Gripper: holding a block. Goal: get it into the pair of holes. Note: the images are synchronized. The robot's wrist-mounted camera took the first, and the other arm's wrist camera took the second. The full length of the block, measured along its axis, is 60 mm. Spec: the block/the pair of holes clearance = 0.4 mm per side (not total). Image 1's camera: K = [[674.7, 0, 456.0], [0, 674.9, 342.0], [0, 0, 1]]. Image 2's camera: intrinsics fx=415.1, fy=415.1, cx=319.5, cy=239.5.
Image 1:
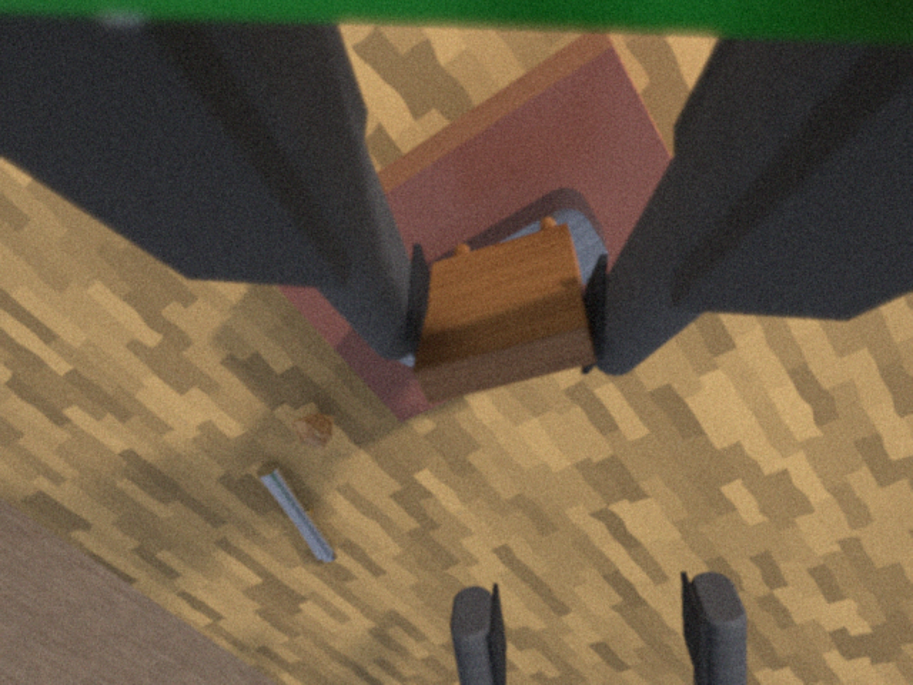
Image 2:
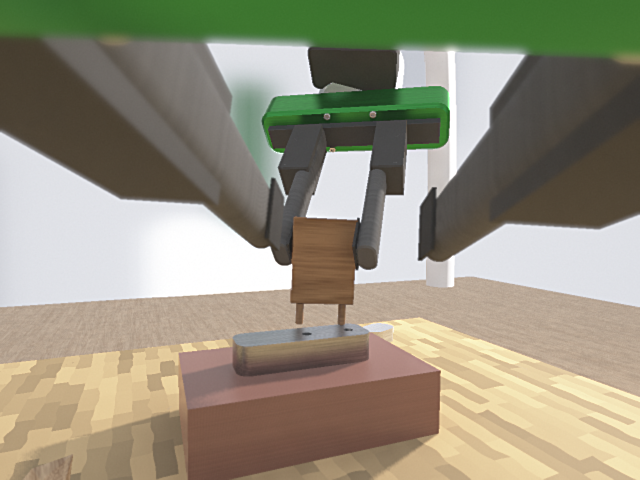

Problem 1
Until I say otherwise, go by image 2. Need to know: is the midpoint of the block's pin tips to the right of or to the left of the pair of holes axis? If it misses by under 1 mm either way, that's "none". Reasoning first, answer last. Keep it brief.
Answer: Leading end at (320, 324), pair of holes at (328, 331)
Gap along the axis ≈ 0.7 mm
Pushed straight in, it lands at (320, 325)
Its miss has a component of 7.9 px to the left
Scale that way ≈ 1.8 px/mm
Offset = 7.9 / 1.8 = 4.4 mm
Answer: left
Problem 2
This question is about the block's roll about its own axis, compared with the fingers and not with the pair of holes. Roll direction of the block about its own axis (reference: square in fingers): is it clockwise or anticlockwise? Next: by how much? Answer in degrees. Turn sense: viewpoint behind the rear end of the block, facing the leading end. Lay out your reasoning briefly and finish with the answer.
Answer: Across its leading end, its midline runs from (295, 323) to (344, 324)
Square in the fingers, that would run from (296, 321) to (344, 327)
So it's rolled about 21° anticlockwise
Answer: anticlockwise, 21 degrees
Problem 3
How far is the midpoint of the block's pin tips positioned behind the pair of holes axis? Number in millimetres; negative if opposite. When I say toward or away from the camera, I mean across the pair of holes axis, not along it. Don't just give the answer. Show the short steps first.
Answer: Image 2: leading end at (320, 324), pair of holes at (328, 331)
Image 1: leading end at (504, 237), pair of holes at (527, 274)
Let g be the gap along the axis, d the offset away from image 2's camera, and s the offset to the right in image 2
s ≈ -4.4 mm
In image 2 it looks 4.1 mm out along the axis: 0.96 g + 0.27 d = 4.1
In image 1 it looks -9.9 mm out along the axis: 0.49 g - 0.86 d - 0.15 s = -9.9
Solving: g = 0.7 mm, d = 12.7 mm
Answer: 12.7
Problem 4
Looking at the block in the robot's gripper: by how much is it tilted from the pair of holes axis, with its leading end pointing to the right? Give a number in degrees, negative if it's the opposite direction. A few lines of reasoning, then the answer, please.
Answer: Leading end at (320, 324)
50 mm back along its center line: (324, 236)
If it were straight, that would be at (321, 236)
The difference has a component of 3.4 px to the right
At about 1.77 px/mm, that's 3.4 / 1.77 = 1.9 mm
Its rear end leans asin(1.9 / 50) = 2° that way, so its leading end points to the left
Answer: -2
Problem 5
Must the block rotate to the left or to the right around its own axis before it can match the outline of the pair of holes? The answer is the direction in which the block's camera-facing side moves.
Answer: right
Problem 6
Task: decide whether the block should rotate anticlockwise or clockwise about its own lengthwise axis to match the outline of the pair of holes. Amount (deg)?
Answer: anticlockwise, 14 degrees
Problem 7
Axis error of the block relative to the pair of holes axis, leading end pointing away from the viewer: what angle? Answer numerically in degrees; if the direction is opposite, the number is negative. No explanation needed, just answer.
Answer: -1
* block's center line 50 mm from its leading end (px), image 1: (503, 338)
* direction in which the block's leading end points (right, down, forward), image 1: [0.06, -0.55, 0.83]
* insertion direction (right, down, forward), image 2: [-0.01, 1.00, 0.06]
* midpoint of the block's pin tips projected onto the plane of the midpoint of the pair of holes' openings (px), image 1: (504, 236)
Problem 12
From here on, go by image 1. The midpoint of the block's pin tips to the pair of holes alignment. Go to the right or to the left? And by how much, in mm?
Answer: right, 6.9 mm
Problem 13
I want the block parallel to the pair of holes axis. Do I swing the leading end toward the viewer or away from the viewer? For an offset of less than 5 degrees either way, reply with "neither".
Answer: neither
